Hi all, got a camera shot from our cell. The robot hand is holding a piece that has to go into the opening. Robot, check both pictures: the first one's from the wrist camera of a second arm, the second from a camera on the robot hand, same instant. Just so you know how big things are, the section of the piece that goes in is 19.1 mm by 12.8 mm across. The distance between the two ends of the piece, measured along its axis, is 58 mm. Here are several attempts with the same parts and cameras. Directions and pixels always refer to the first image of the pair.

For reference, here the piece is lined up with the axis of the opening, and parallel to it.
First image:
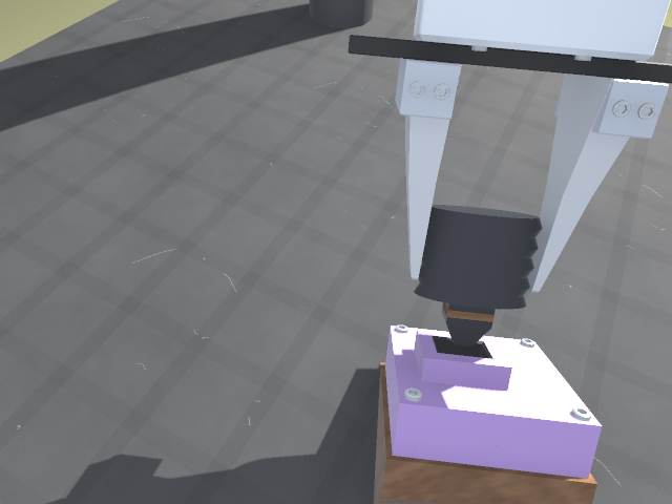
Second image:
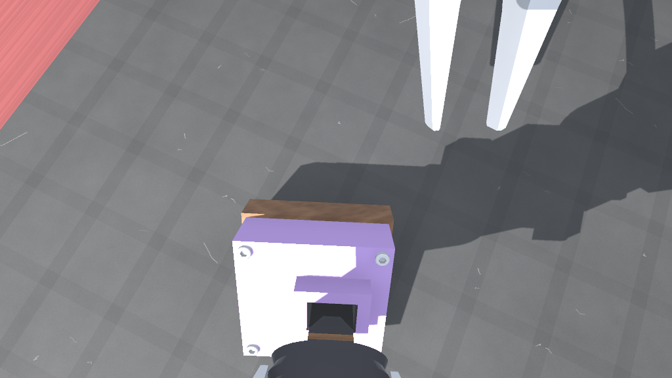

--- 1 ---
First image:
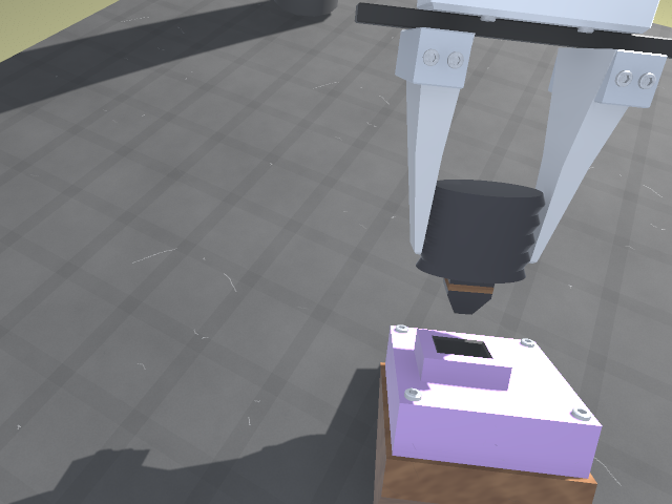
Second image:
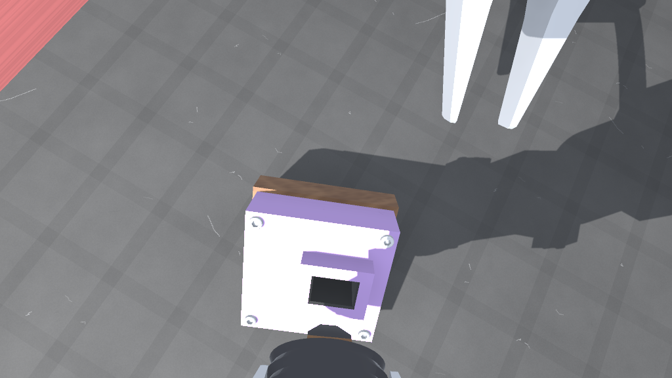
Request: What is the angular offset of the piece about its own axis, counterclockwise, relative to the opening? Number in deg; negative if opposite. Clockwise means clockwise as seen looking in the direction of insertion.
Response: 2
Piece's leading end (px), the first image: [461, 310]
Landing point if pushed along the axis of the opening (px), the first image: [457, 336]
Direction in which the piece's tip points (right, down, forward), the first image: [-0.07, 0.90, 0.43]

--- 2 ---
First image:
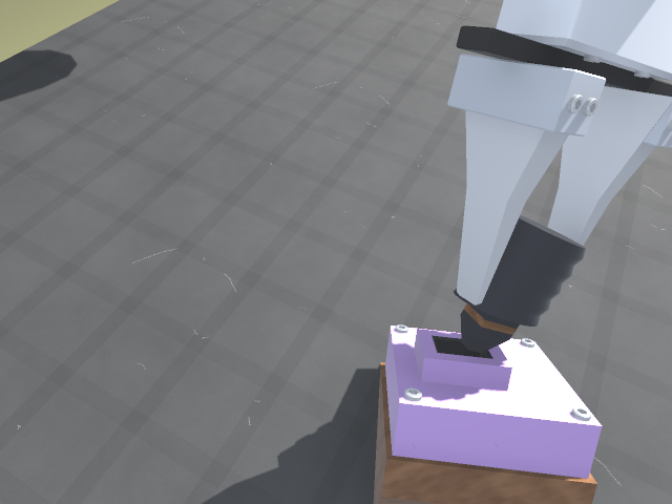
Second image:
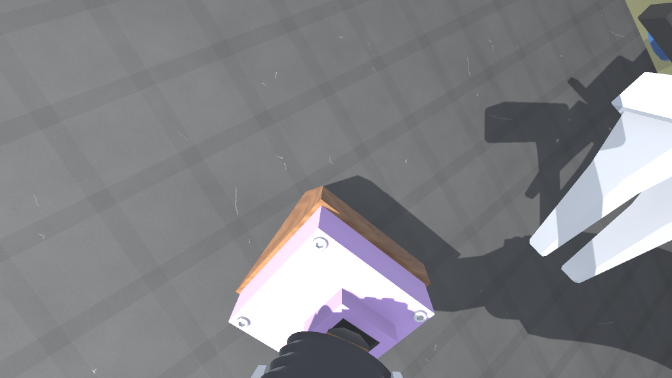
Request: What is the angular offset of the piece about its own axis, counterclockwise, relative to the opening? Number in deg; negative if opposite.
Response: 26
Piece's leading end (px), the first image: [471, 347]
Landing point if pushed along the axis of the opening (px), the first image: [470, 351]
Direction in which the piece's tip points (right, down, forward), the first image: [-0.43, 0.85, 0.29]
